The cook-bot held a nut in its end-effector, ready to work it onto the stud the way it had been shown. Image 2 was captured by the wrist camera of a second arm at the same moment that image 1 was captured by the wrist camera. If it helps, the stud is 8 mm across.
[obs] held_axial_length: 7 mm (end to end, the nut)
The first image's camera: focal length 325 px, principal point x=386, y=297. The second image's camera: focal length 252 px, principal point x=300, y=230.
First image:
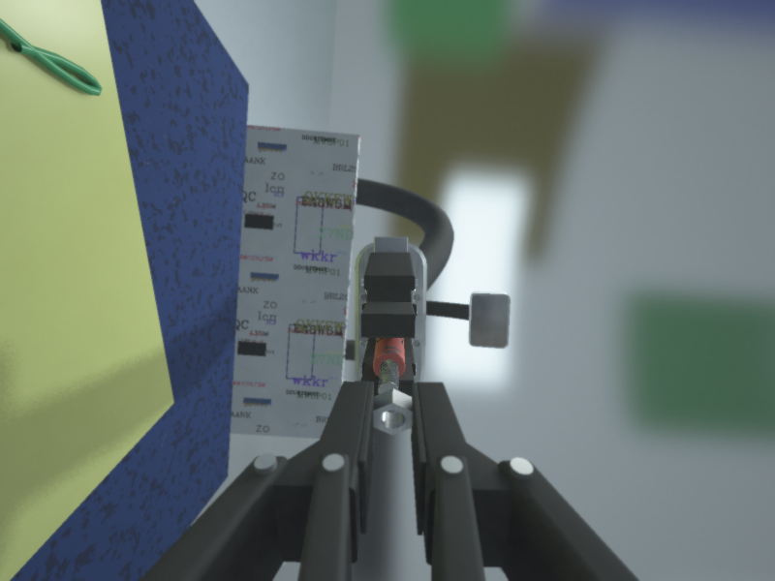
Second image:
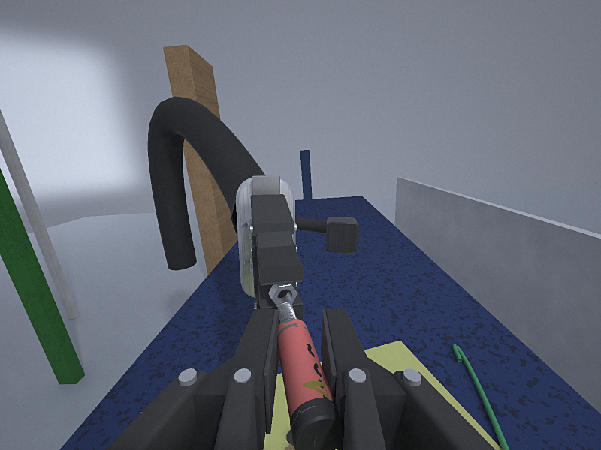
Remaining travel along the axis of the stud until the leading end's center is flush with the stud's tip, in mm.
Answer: 9 mm
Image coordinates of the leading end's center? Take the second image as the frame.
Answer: x=285, y=296
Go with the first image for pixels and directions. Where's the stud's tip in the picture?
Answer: x=388, y=391
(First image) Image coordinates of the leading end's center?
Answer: x=392, y=404
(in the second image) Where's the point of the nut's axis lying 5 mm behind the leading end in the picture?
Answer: x=282, y=292
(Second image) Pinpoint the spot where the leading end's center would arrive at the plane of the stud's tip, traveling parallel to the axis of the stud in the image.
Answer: x=287, y=305
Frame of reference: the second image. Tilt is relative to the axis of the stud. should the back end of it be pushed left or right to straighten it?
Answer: right
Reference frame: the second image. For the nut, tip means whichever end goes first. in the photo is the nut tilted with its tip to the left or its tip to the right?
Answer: right
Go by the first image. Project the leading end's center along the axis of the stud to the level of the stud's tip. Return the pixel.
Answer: x=393, y=388
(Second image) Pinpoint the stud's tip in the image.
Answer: x=285, y=309
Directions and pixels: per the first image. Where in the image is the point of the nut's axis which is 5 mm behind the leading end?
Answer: x=392, y=415
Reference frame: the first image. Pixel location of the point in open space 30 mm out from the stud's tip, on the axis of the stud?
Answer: x=386, y=451
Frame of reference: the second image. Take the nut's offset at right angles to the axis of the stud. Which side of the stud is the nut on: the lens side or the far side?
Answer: the lens side
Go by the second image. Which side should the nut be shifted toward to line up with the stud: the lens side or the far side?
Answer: the far side
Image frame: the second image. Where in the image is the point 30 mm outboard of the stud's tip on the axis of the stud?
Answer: x=278, y=282
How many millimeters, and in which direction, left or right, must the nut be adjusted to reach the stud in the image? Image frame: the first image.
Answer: 2 mm, left
